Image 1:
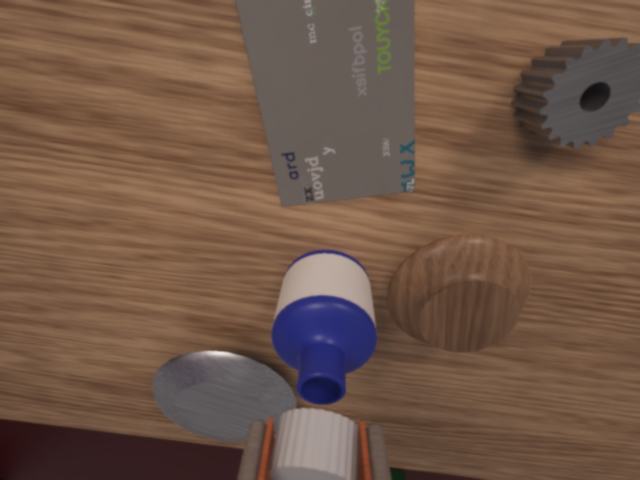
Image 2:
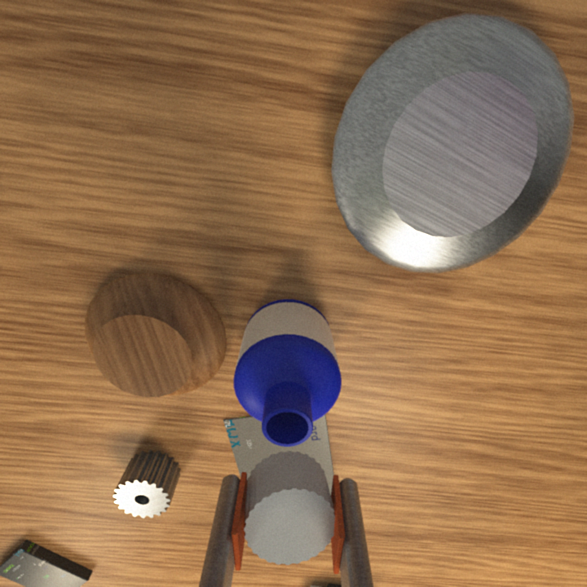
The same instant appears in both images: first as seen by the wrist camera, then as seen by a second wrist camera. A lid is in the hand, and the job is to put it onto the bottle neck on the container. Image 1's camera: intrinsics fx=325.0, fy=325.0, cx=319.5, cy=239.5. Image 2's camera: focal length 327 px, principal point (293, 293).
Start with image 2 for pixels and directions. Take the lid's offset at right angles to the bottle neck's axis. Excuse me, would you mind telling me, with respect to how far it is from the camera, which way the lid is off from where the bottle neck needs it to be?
Too far from the camera
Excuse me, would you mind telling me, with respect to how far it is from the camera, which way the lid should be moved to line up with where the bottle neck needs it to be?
Nearer the camera
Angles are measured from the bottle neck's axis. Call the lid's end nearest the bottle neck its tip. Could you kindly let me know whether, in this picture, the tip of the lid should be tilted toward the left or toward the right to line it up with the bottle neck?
The tip should be tilted toward the right.
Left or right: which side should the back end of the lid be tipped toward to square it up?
Left
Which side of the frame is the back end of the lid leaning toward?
Right
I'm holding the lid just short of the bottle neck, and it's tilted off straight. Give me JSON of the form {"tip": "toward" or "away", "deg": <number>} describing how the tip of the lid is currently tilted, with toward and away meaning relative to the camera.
{"tip": "away", "deg": 10}
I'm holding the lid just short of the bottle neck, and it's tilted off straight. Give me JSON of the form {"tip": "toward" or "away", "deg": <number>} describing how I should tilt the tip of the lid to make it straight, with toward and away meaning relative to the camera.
{"tip": "toward", "deg": 10}
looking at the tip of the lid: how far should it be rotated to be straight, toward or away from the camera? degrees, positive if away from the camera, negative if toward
-10°
